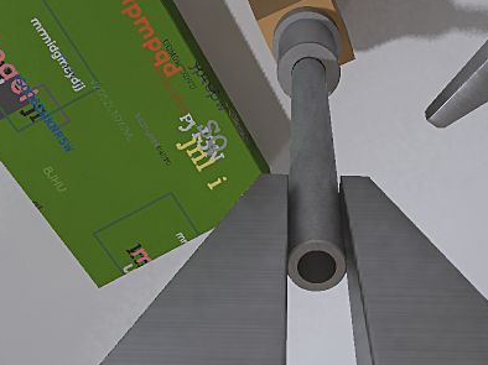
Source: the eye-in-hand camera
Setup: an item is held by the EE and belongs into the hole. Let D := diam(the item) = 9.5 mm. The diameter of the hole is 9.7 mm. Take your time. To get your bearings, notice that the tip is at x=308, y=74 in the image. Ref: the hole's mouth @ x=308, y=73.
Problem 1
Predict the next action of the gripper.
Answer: It's lined up and straight, so slide it straight in.
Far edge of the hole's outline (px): x=309, y=89
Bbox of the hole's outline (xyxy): [291, 56, 325, 89]
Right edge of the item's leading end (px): x=325, y=73
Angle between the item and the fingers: 1 deg
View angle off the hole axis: 17 deg
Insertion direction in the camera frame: [-0.02, -0.46, 0.89]
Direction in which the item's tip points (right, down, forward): [-0.01, -0.46, 0.89]
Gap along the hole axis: 1.3 mm
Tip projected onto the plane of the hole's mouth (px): x=308, y=73
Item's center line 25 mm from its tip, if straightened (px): x=310, y=104
